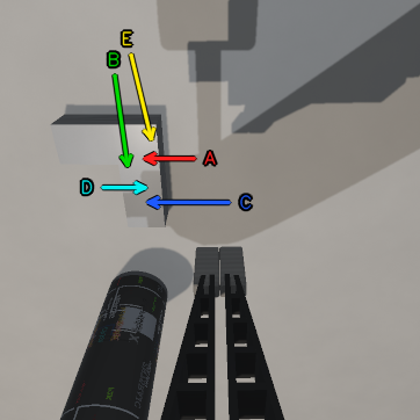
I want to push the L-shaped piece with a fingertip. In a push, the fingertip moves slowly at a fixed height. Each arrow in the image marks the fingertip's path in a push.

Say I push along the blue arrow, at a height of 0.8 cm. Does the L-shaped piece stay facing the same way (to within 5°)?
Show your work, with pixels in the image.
The push goes from (228, 202) to (148, 202).
In the image, it goes mostly left.
The center of mass is at (127, 162).
The push's line passes below the center of mass.
Pushing left, below the center of mass, turns it clockwise.
Answer: No
